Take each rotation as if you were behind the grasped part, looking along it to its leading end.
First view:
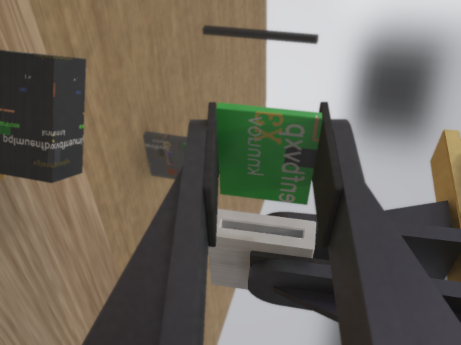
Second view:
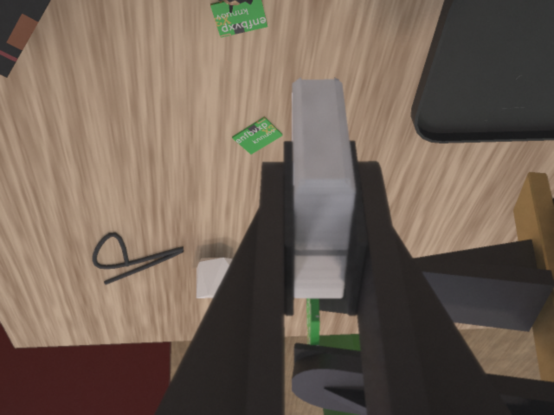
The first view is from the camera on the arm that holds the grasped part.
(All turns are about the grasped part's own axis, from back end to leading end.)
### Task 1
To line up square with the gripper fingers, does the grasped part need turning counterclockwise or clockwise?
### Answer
counterclockwise

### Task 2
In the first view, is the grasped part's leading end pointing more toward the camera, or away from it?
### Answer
away
